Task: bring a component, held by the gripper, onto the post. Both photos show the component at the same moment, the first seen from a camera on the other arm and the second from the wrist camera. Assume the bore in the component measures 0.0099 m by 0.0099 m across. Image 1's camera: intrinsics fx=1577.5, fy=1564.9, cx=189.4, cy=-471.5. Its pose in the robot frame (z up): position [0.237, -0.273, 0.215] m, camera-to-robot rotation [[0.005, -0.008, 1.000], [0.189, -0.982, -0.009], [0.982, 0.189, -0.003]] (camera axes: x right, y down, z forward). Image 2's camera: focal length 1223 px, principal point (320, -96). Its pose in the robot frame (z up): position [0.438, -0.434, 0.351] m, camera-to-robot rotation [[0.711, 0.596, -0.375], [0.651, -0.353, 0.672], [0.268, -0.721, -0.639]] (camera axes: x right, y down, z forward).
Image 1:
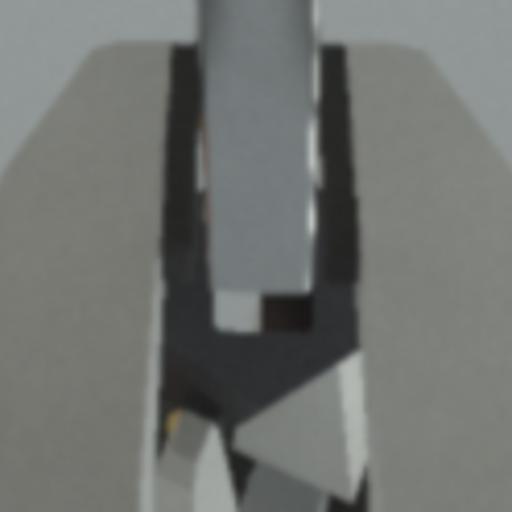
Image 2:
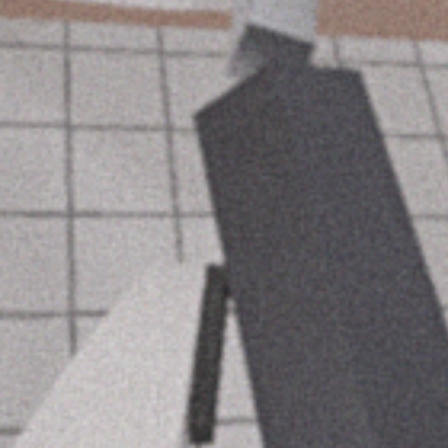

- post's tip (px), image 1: (259, 242)
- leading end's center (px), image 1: (264, 276)
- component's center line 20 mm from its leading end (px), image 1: (244, 302)
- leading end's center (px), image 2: (282, 118)
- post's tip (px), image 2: (270, 60)
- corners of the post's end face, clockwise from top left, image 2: (247, 21), (317, 44), (291, 97), (223, 76)
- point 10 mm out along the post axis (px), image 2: (265, 111)
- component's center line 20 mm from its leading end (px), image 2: (322, 263)
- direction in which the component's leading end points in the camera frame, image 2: [-0.24, -0.67, 0.70]
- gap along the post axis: 10.9 mm
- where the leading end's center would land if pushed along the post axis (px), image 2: (286, 62)
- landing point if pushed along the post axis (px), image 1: (264, 221)
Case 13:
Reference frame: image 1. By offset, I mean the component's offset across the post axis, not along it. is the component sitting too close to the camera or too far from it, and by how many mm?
too far from the camera, 2.1 mm
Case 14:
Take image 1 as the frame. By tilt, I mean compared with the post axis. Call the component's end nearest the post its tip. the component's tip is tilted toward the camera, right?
yes
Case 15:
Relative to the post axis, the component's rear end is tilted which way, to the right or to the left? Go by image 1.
left
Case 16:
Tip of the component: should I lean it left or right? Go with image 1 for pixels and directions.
Left.
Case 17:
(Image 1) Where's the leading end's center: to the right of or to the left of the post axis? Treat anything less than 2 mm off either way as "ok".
ok
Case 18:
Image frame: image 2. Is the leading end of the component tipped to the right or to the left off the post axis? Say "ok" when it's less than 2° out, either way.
left
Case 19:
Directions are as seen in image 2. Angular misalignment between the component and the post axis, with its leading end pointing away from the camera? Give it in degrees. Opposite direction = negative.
-12
